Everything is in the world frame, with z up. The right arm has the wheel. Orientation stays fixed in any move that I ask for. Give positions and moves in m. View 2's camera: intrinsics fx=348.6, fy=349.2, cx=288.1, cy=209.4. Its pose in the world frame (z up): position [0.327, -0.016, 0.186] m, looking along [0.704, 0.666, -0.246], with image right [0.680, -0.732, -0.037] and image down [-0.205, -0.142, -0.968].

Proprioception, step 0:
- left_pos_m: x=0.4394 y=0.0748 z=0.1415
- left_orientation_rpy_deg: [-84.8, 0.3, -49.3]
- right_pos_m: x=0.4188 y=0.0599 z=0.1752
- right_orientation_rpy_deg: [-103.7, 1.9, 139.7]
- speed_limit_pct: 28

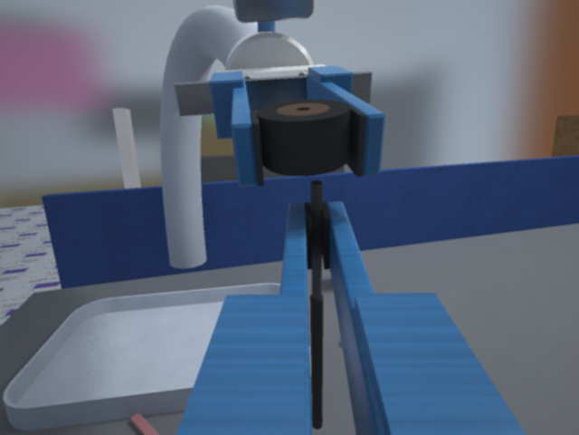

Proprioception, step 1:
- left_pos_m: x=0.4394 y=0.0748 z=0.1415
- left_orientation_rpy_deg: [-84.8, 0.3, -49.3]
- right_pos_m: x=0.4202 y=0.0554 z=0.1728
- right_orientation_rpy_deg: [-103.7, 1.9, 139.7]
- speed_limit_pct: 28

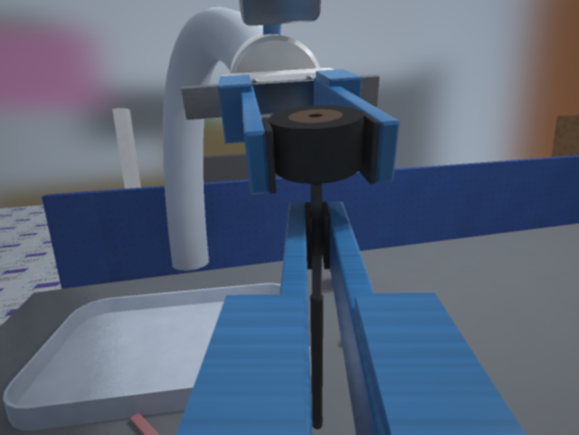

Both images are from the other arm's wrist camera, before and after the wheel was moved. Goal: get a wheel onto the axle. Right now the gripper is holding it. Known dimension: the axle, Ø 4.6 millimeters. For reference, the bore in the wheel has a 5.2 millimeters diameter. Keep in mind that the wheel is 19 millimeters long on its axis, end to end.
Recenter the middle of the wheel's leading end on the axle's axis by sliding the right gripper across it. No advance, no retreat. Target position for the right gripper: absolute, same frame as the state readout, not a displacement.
x=0.4200 y=0.0555 z=0.1728
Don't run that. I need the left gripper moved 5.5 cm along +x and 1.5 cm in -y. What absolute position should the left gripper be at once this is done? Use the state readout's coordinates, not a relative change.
x=0.4944 y=0.0598 z=0.1415
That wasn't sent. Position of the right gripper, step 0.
x=0.4188 y=0.0599 z=0.1752
